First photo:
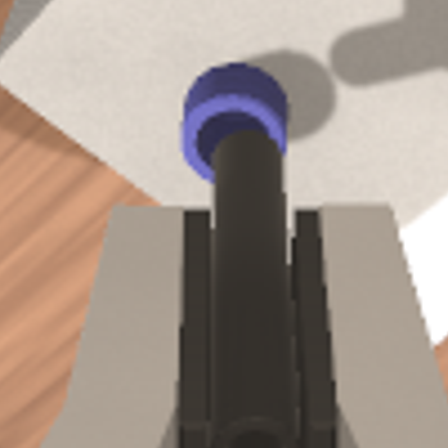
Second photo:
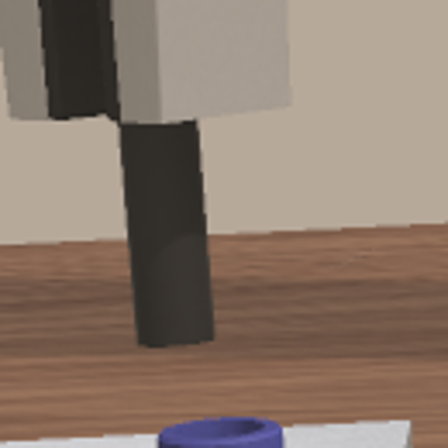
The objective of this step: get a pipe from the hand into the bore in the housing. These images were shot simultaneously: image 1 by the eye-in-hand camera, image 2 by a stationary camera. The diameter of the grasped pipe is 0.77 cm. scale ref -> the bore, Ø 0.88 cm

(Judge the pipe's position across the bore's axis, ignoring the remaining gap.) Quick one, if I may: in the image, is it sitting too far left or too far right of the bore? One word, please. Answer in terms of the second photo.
left
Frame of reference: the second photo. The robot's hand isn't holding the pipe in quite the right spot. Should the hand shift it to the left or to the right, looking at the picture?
It should shift it to the right.
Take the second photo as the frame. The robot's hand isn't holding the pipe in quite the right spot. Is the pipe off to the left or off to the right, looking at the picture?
It's off to the left.
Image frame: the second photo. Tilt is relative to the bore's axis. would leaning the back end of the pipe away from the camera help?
no
